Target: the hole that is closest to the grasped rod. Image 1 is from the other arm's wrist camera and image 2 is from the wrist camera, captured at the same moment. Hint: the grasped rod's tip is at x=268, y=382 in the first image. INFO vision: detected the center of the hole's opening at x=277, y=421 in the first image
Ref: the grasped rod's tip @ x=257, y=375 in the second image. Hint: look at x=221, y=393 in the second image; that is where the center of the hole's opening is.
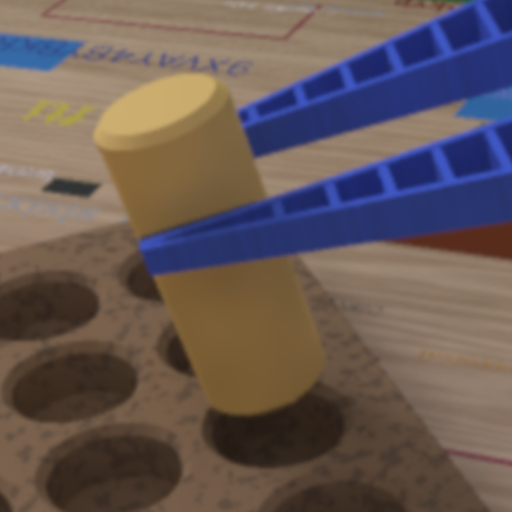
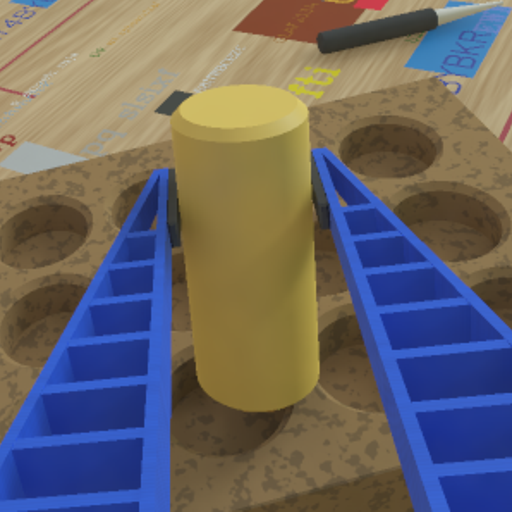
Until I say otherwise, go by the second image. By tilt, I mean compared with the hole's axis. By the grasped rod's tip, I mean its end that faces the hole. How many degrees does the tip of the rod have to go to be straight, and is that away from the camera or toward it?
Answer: 12°, away from the camera

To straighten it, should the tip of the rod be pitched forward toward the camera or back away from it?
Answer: The tip should be pitched back away from the camera.

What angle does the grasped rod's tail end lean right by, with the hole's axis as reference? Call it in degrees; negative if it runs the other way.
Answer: 3
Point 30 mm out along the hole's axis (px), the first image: x=261, y=300
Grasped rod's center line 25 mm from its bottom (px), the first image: x=229, y=285
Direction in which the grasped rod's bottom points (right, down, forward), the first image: [0.28, 0.73, 0.63]
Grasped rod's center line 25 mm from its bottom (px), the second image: x=250, y=281
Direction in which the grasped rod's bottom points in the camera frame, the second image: [0.11, 0.93, 0.35]
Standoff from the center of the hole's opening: 4.5 mm
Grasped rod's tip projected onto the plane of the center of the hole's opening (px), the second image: x=259, y=389
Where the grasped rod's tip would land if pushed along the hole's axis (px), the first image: x=270, y=399

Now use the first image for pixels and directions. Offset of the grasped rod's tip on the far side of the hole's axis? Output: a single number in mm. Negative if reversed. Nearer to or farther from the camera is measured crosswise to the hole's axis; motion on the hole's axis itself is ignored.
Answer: 8.6

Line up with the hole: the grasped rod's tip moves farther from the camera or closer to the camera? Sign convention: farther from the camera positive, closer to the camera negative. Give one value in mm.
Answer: -8.6
